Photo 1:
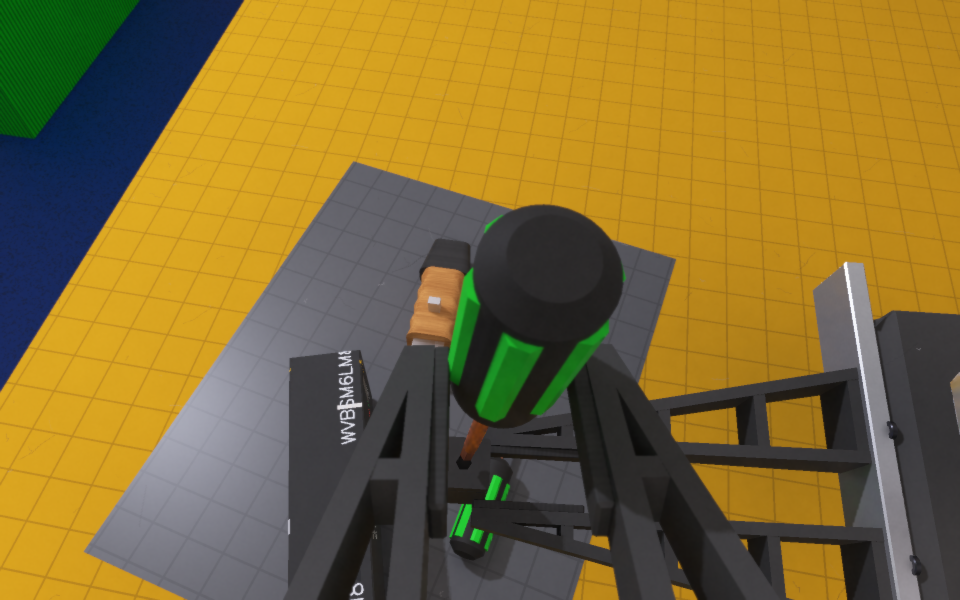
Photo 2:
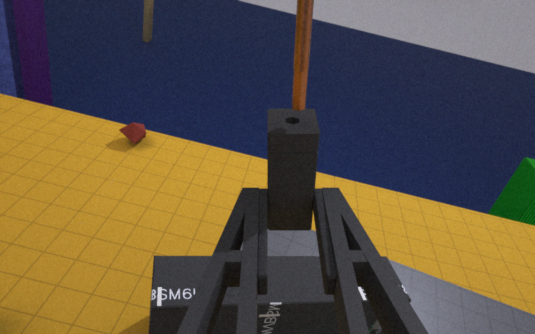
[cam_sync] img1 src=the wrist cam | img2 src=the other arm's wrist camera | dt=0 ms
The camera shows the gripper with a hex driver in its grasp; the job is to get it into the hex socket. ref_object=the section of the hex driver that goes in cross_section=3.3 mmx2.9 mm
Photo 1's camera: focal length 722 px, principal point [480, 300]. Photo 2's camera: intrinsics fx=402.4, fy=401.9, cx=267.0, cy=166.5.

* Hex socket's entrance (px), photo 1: [463, 462]
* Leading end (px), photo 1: [466, 454]
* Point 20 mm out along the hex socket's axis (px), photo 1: [465, 446]
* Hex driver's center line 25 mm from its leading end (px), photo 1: [477, 431]
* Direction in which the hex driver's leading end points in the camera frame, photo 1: [-0.10, 0.39, 0.92]
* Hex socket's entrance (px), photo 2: [292, 120]
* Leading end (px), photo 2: [298, 108]
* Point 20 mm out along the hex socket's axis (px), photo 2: [295, 38]
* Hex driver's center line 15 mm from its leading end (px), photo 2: [302, 47]
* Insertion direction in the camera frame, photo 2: [0.00, 0.82, 0.58]
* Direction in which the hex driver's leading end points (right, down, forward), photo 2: [-0.01, 0.78, 0.63]
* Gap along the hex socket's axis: 3.6 mm
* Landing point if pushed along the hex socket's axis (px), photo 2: [297, 121]
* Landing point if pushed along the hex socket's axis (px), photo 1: [466, 457]

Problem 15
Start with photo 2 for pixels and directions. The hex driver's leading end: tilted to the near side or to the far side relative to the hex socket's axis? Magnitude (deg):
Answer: Far side, 4 degrees

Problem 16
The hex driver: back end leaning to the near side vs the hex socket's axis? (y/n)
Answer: Yes

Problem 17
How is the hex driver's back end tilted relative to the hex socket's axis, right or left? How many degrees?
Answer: Right, 1 degree

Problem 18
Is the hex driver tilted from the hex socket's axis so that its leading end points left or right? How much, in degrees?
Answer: Left, 1 degree
